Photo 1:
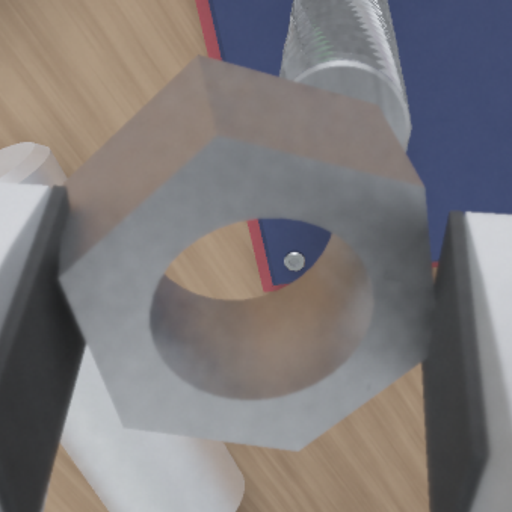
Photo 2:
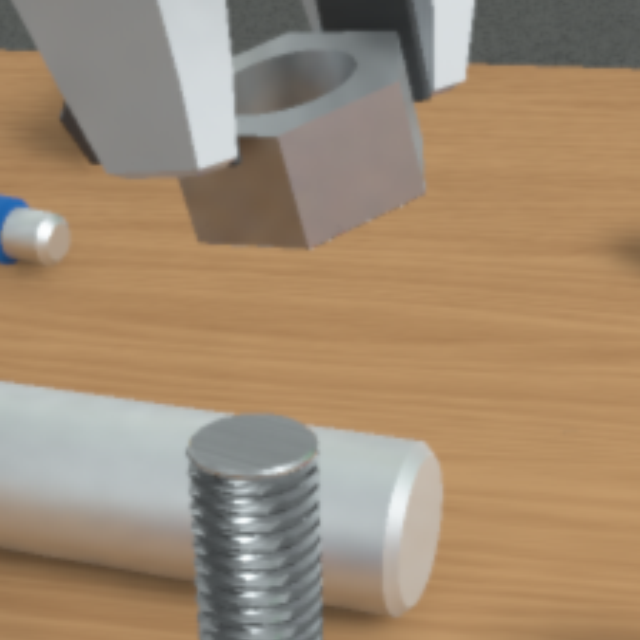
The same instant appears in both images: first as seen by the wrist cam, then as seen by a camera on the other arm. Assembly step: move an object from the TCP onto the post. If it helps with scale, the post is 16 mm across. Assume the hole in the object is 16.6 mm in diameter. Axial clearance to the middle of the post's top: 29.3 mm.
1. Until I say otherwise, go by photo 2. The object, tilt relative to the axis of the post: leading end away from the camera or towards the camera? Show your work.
If it were straight, the object would be seen about 70° from end-on
It's seen about 66° from end-on
Its back end leans 70 - 66 = 4° towards the camera, so its leading end points away from the camera
So: away

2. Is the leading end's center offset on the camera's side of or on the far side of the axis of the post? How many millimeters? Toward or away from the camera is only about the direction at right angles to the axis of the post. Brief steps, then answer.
Photo 2: leading end at (312, 191), post at (252, 441)
Photo 1: leading end at (240, 220), post at (340, 130)
Let g be the gap along the axis, d the offset away from photo 2's camera, and s the offset to the right in photo 2
s ≈ 7.8 mm
In photo 2 it looks 27.9 mm out along the axis: 0.88 g + 0.47 d - 0.01 s = 27.9
In photo 1 it looks -8.6 mm across the axis (right is positive): -0.74 d - 0.67 s = -8.6
Solving: g = 29.4 mm, d = 4.6 mm
So: far side, 4.6 mm

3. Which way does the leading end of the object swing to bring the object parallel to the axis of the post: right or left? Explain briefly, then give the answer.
Leading end at (312, 191)
10 mm back along its center line: (290, 111)
If it were straight, that would be at (310, 106)
The difference has a component of 20.2 px left
At about 9.09 px/mm, that's 20.2 / 9.09 = 2.2 mm
Its back end leans asin(2.2 / 10) = 13° that way, so its leading end points right
So: left
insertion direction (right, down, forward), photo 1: [0.04, -0.55, 0.83]
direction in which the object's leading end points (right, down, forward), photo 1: [-0.16, -0.63, 0.76]
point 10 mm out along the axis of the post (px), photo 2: (249, 364)
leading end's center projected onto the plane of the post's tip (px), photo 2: (318, 421)
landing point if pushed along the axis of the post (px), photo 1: (263, 107)

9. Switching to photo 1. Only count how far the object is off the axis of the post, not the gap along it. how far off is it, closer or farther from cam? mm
closer, 1.7 mm

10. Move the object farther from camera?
Yes
